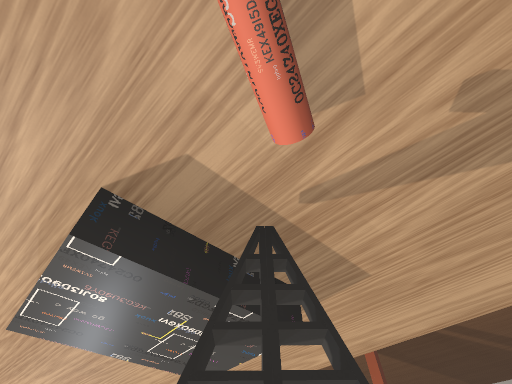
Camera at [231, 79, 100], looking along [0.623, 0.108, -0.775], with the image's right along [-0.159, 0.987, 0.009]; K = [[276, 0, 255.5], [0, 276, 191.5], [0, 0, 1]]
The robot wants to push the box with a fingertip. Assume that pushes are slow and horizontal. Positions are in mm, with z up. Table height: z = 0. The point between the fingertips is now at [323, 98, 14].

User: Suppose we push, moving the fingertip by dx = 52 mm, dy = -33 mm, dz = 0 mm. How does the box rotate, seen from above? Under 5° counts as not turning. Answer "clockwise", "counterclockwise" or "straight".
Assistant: straight
